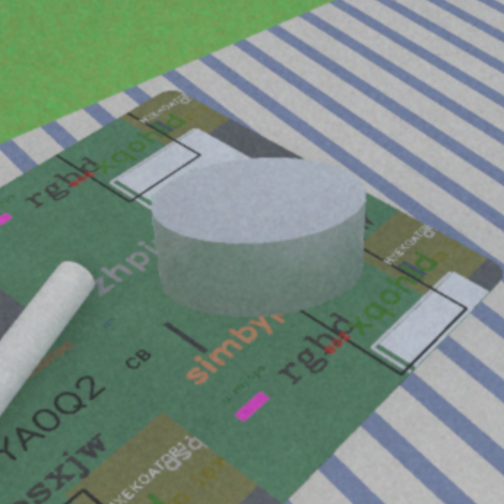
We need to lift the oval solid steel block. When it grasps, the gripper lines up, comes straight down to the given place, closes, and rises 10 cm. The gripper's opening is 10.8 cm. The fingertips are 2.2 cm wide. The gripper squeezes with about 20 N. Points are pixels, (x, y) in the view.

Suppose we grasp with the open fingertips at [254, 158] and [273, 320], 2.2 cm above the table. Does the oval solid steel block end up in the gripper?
Yes
